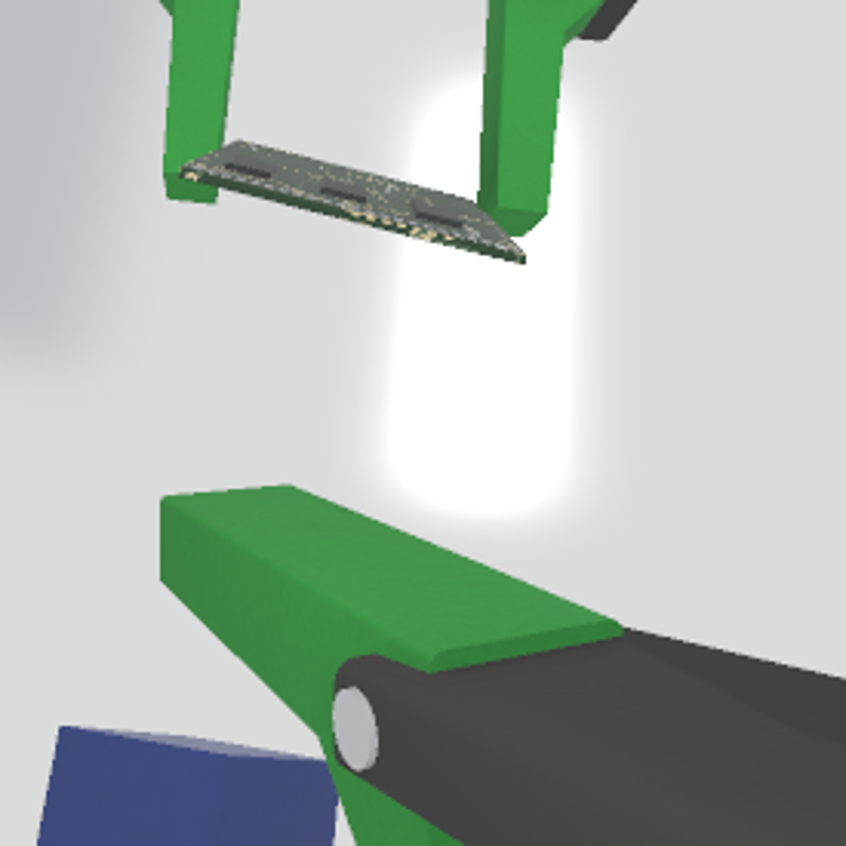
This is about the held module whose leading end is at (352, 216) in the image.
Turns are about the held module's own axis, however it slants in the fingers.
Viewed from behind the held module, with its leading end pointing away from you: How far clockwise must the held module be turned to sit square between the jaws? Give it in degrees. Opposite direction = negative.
8

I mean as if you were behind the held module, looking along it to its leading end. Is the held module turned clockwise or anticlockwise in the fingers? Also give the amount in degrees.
8° anticlockwise
